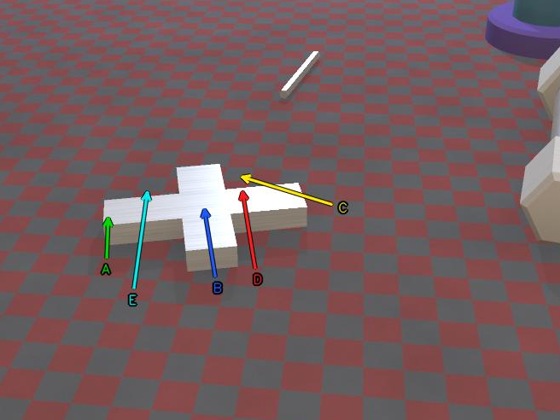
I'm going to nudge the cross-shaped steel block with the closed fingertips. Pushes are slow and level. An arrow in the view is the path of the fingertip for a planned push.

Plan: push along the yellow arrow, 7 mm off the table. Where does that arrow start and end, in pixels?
From (331, 204) to (242, 177)

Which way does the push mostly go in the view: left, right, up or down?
left

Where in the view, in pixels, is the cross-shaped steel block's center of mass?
(204, 213)

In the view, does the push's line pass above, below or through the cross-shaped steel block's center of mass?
Above it

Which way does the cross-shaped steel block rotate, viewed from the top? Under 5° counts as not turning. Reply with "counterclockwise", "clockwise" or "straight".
counterclockwise
